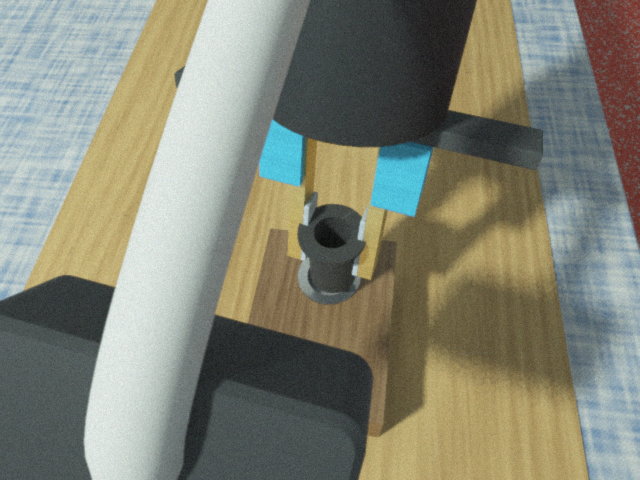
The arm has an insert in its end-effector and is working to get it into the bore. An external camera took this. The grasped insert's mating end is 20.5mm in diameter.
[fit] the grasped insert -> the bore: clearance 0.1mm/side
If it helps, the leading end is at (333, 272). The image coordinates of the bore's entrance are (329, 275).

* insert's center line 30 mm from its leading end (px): (332, 237)
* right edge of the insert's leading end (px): (356, 271)
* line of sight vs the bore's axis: 28°
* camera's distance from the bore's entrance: 23.2 cm
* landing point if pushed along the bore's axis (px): (333, 281)
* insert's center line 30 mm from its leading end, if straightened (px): (332, 237)

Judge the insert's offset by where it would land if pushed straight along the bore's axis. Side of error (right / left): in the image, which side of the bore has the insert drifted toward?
Right

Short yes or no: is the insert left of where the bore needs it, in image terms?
No

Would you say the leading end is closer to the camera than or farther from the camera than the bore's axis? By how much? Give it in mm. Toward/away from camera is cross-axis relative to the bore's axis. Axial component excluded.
closer, 3.3 mm

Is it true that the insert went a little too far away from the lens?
No
